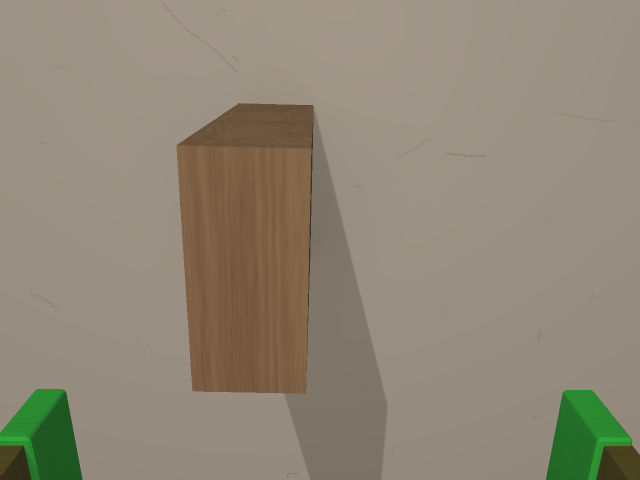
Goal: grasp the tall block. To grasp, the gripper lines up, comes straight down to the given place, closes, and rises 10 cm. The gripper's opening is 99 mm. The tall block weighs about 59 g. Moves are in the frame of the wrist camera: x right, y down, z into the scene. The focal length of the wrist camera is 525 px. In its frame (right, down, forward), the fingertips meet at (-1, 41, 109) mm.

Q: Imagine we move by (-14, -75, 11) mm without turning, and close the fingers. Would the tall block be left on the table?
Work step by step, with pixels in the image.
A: Open fingertips: (37, 92) and (470, 95)
Their height above the table: 48 mm
Way in: clear.
The fingers overlap it by 31 mm from their tips.
Width at the pads: 23 mm
Once gripped, the pads press on it head-on.
Weight: about 59 g
Center of mass: (265, 218), 25 mm horizontally from the middle of where it's gripped
The pads can hold that.
Answer: No

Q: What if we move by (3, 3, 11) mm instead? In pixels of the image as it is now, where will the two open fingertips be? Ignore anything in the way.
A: (113, 432) and (545, 433)

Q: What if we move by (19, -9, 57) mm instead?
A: (219, 341) and (532, 342)

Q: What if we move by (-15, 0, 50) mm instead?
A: (105, 375) and (431, 376)

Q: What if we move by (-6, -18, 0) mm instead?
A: (47, 351) and (523, 352)
